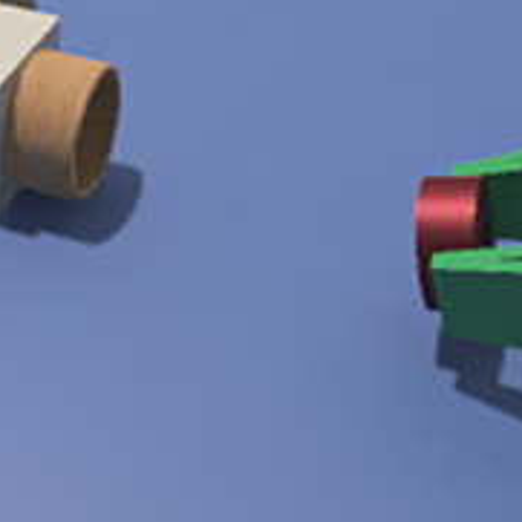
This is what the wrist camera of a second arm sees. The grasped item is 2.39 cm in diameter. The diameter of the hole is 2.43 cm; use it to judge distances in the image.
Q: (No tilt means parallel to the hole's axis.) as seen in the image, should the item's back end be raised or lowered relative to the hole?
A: it should be lowered.
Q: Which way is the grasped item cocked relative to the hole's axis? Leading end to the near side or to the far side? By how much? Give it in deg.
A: 11 degrees to the far side
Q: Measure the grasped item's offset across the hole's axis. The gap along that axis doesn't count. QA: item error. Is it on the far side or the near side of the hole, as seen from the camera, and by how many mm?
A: Near side, 6.7 mm
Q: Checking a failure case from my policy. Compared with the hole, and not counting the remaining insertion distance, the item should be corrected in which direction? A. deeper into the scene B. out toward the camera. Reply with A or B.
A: A
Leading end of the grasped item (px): x=428, y=243
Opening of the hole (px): x=97, y=133
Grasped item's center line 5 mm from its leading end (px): x=458, y=243
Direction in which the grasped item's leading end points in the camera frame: [-0.88, 0.05, 0.47]
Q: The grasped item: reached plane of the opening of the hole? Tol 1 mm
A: No
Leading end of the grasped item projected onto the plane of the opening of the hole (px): x=82, y=155
